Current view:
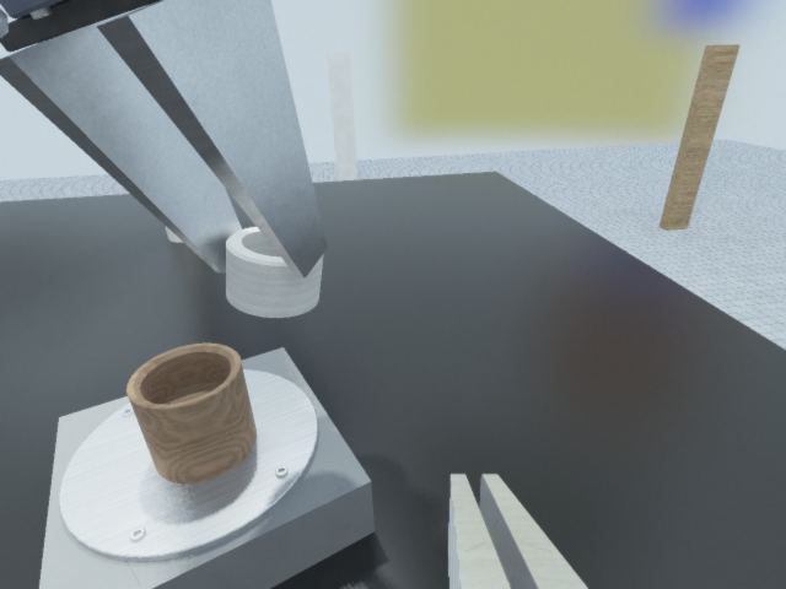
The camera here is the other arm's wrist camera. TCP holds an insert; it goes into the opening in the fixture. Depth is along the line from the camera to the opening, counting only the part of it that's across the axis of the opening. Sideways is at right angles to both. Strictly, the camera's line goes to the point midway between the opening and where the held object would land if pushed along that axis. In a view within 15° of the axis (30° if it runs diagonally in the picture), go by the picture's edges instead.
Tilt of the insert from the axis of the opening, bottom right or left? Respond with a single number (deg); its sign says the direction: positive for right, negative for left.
-10
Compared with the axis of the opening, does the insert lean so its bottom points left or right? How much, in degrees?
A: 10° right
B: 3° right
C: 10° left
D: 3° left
C
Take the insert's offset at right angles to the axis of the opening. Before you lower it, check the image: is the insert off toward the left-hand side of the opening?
No
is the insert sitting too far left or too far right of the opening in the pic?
too far right
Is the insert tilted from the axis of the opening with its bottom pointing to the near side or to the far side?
far side
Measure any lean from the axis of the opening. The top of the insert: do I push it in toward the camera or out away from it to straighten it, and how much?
Out away from the camera, 5 degrees
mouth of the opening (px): (185, 372)
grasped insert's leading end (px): (273, 294)
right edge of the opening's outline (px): (230, 361)
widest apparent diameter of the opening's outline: 95 px
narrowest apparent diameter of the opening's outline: 46 px
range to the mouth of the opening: 20.9 cm
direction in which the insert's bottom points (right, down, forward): [-0.17, 0.87, 0.46]
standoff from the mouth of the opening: 35.0 mm
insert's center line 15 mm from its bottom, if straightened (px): (267, 257)
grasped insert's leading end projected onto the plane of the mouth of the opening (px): (286, 368)
